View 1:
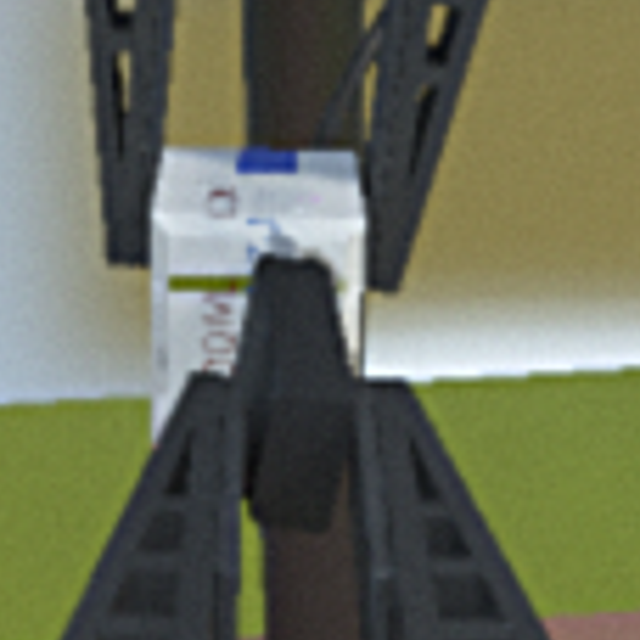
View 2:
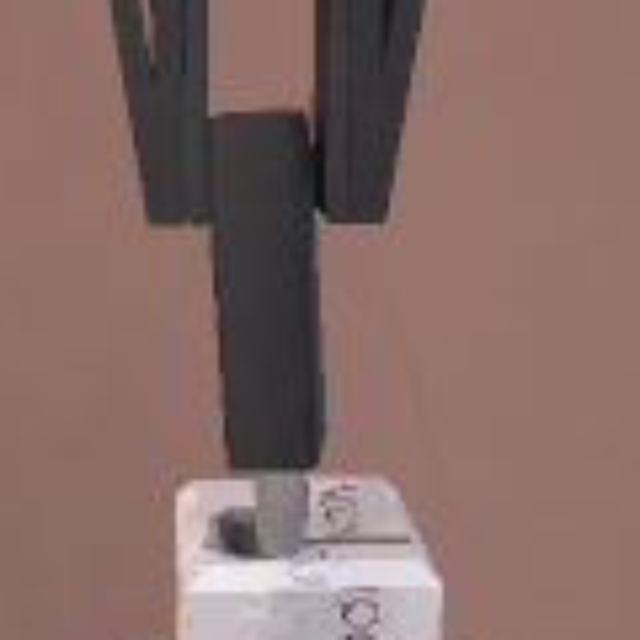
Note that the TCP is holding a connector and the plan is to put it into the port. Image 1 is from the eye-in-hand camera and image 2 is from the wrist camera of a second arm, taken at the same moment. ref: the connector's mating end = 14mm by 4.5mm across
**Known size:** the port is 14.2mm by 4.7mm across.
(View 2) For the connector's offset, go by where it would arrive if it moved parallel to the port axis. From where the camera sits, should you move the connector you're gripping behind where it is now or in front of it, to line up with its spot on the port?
Behind

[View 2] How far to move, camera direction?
2.8 mm away from the camera.

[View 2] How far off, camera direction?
2.8 mm too close to the camera.

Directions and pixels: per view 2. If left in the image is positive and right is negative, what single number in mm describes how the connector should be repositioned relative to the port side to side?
+4.5 mm

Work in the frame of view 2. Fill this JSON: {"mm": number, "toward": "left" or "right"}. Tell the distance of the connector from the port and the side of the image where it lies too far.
{"mm": 4.5, "toward": "right"}

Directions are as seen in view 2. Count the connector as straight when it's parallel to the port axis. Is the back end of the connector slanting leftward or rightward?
It slants leftward.

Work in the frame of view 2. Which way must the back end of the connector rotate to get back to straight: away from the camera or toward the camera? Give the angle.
Toward the camera, 4°

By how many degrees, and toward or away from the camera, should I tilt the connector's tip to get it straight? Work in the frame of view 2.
4 degrees, away from the camera.

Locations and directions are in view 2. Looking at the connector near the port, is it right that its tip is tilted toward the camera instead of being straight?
Yes
